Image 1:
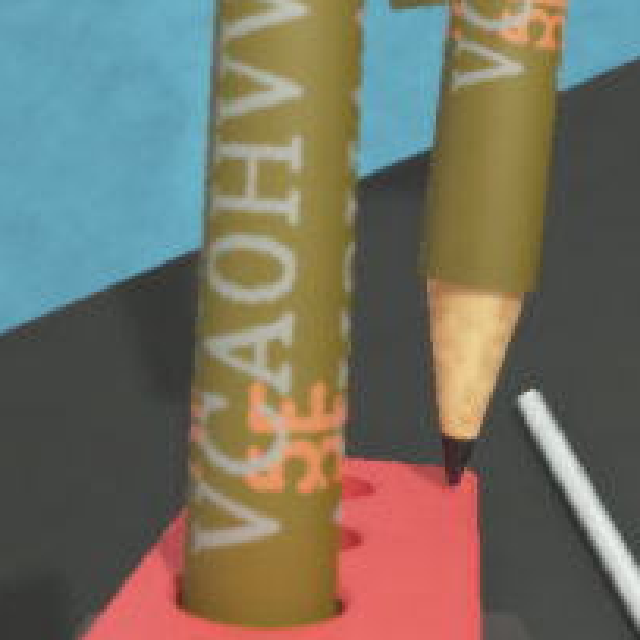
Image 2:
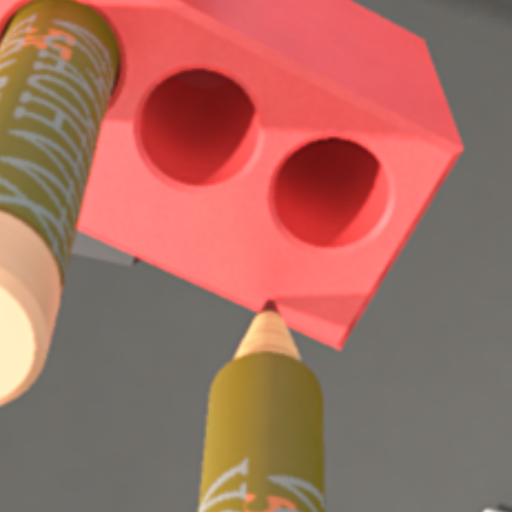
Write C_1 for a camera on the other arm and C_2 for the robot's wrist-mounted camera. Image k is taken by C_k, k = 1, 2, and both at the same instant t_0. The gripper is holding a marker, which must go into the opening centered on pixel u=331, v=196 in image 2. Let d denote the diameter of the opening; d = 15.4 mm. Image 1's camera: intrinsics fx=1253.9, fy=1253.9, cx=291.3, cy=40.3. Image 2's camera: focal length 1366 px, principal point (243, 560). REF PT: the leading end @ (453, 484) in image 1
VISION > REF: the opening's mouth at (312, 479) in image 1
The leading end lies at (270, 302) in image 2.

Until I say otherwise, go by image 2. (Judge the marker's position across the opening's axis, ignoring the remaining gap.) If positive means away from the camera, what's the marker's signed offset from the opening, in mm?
+14 mm
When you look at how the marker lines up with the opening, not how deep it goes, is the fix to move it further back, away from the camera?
No
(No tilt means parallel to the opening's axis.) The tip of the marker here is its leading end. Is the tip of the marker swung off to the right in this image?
Yes.
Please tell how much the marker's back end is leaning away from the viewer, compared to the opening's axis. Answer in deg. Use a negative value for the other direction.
+4
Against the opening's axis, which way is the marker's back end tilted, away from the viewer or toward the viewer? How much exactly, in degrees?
away, 4 deg
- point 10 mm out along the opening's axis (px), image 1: (316, 396)
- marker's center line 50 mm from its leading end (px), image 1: (500, 68)
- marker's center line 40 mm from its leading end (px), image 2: (263, 475)
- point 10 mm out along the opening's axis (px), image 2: (335, 226)
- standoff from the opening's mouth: 1 mm
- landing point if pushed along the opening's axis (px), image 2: (269, 299)
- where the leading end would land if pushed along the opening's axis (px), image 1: (452, 493)
